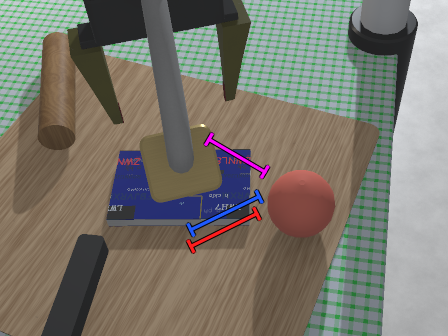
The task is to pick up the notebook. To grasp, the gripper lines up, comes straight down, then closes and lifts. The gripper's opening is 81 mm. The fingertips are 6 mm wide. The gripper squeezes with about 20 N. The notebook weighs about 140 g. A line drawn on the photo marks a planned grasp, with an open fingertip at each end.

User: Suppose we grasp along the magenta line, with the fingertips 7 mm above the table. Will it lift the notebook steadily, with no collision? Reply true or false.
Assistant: false
